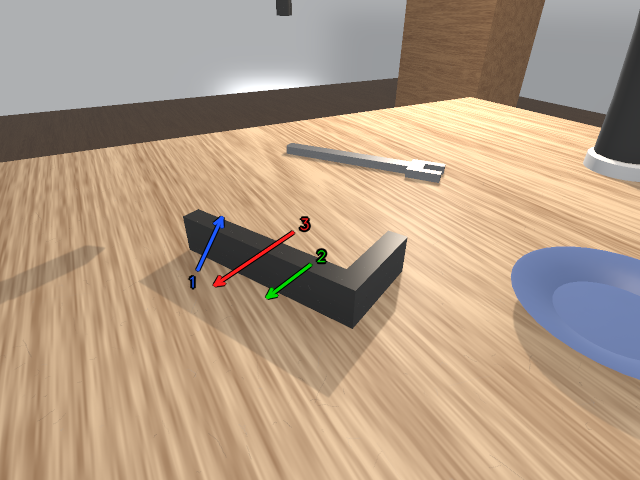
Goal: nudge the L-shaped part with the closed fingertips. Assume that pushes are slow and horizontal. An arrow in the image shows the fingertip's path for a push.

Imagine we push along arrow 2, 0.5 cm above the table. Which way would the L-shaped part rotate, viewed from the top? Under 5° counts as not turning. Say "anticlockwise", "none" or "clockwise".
none
